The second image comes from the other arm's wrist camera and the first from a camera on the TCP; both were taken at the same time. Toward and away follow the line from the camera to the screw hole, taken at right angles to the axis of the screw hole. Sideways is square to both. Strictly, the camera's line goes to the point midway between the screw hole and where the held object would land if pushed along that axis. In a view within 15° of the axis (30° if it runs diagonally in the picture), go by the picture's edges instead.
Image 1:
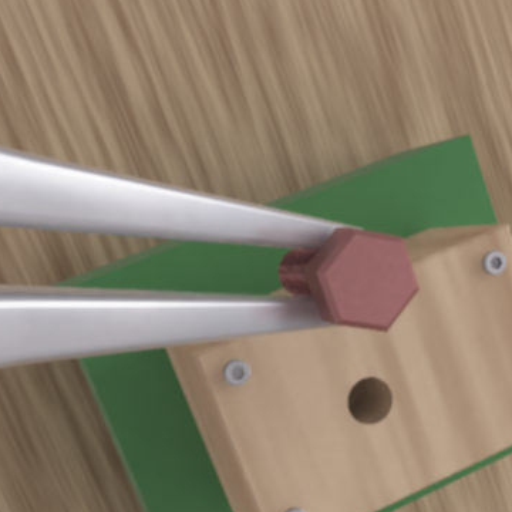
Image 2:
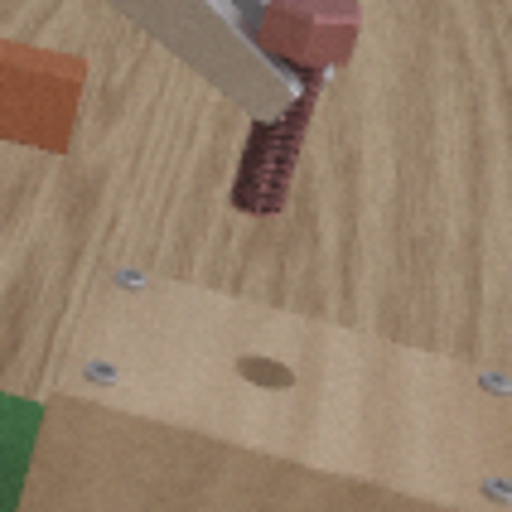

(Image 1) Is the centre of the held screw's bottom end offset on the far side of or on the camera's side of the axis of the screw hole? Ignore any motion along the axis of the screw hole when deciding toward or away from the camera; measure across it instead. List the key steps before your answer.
Image 1: tip at (301, 271), screw hole at (370, 400)
Image 2: tip at (254, 205), screw hole at (264, 371)
Let g be the gap along the axis, d the offset away from image 1's camera, and s the offset downward in image 1
s ≈ -18.0 mm
In image 1 it looks -17.7 mm out along the axis: 0.37 g + 0.92 d + 0.13 s = -17.7
In image 2 it looks 22.2 mm out along the axis: 0.88 g - 0.25 d - 0.4 s = 22.2
Solving: g = 11.0 mm, d = -21.1 mm
Final answer: camera's side
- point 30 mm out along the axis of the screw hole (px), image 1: (440, 428)
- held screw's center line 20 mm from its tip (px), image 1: (341, 277)
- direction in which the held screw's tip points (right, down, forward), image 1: [-0.32, -0.14, 0.94]
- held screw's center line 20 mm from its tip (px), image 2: (293, 79)
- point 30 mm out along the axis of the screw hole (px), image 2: (330, 173)
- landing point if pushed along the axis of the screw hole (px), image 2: (233, 271)
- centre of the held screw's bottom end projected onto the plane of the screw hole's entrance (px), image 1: (283, 270)
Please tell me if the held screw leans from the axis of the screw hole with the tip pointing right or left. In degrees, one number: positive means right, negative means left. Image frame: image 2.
0
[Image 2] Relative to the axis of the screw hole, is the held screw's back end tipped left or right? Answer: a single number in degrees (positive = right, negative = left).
0
